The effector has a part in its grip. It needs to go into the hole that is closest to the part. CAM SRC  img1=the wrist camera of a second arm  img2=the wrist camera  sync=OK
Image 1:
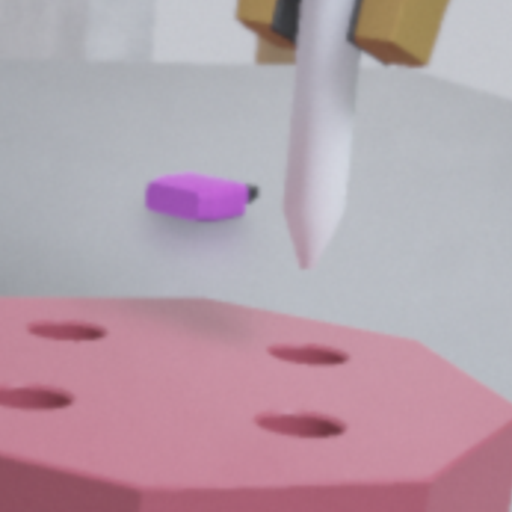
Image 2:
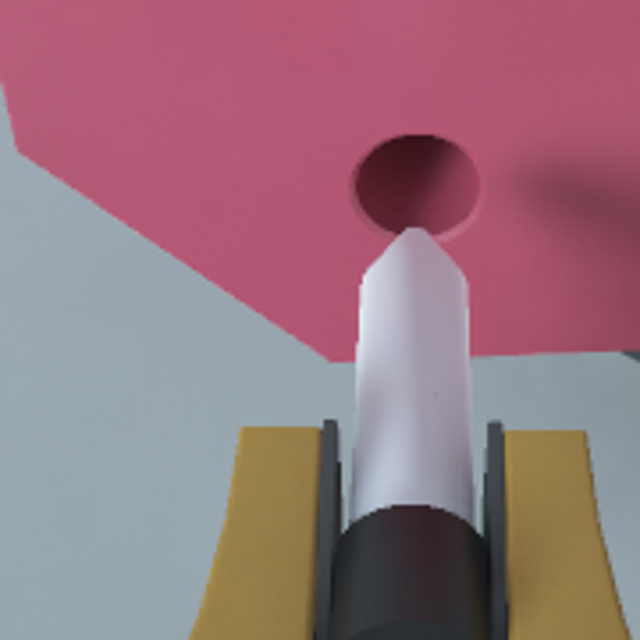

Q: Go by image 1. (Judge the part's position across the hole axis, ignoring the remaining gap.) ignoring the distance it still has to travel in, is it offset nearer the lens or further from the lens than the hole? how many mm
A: nearer the lens, 3.7 mm
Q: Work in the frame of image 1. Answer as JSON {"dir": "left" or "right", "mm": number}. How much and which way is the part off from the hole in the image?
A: {"dir": "left", "mm": 1.6}
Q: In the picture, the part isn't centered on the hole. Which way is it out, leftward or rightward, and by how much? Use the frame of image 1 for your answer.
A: Leftward, 1.6 mm
